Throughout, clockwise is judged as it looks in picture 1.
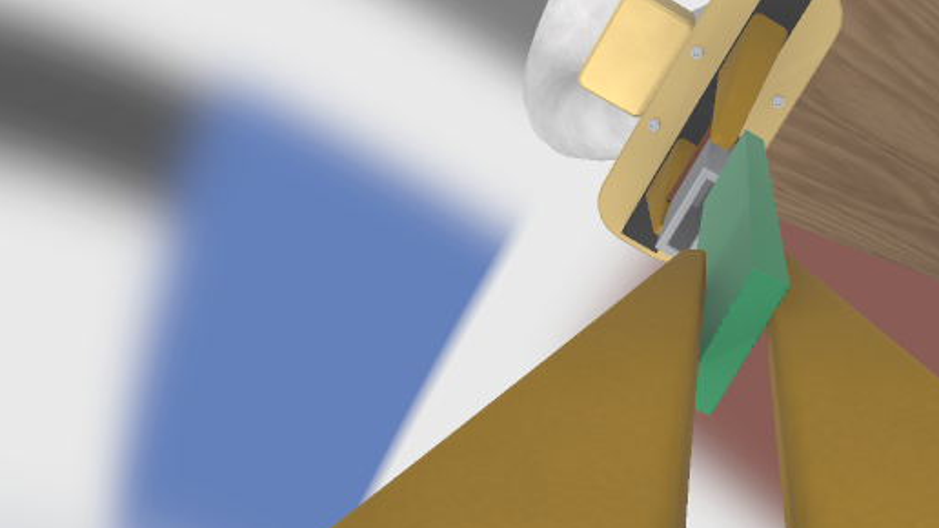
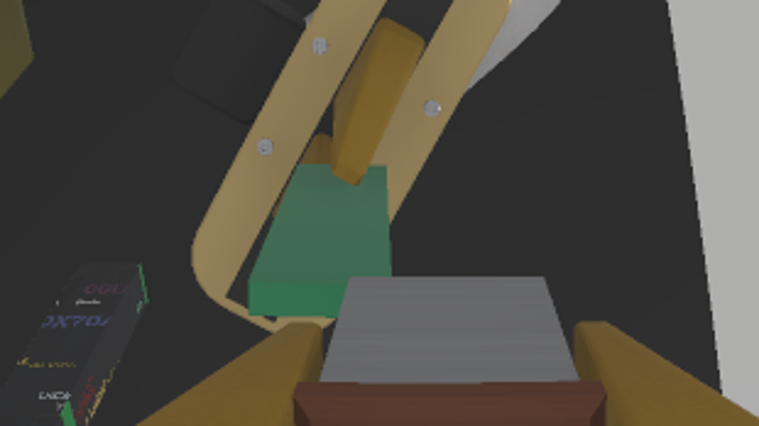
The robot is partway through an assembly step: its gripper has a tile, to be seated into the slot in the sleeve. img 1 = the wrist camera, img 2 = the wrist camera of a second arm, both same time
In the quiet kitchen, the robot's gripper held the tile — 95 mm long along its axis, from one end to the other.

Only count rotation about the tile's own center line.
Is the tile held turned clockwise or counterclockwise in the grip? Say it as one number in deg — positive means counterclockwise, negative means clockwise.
-28
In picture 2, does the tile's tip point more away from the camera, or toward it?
toward
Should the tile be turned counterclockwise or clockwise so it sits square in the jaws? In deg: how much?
28 degrees counterclockwise
